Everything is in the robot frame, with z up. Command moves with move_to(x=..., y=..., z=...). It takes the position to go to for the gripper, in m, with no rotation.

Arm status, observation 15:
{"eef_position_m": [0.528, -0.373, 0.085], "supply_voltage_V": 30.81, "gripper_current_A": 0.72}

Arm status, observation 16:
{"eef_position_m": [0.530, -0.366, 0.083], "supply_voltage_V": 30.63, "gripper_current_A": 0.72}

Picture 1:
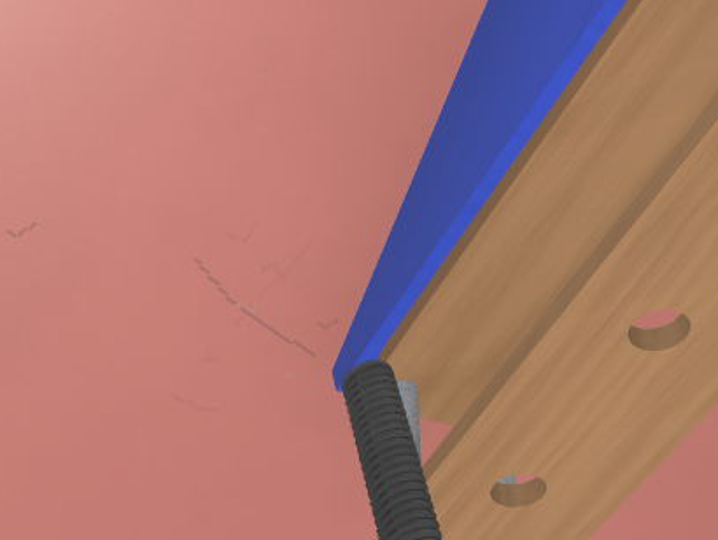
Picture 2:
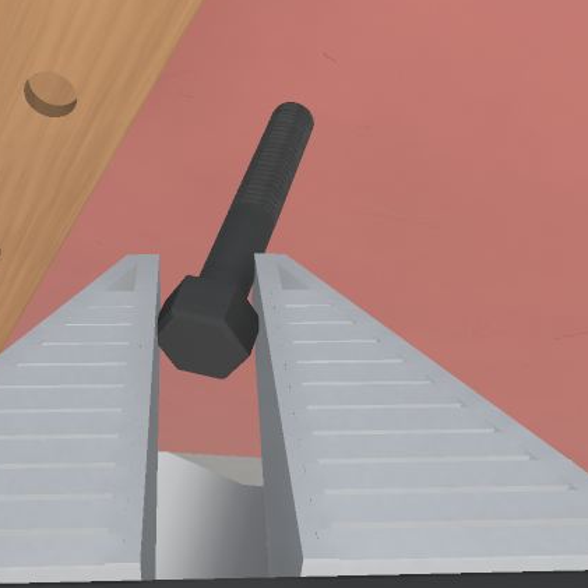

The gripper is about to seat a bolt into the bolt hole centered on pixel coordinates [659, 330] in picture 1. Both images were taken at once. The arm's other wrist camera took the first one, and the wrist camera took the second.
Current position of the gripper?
[0.530, -0.366, 0.083]
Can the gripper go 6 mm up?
move_to(x=0.530, y=-0.366, z=0.089)
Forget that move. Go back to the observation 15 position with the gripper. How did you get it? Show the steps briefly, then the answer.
Now at [0.530, -0.366, 0.083]
Move by [-0.002, -0.007, 0.002]
x: 0.530 - 0.002 = 0.528
y: -0.366 - 0.007 = -0.373
z: 0.083 + 0.002 = 0.085
Final answer: move_to(x=0.528, y=-0.373, z=0.085)
